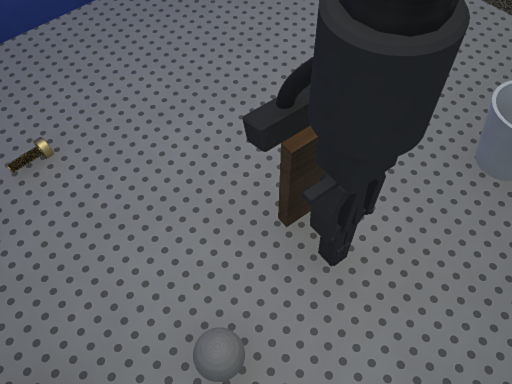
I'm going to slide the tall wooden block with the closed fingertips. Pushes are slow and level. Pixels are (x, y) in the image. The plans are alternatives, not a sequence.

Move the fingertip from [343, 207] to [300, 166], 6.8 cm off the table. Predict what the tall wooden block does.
It starts to tip over.

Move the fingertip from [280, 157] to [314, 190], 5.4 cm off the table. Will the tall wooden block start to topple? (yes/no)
yes
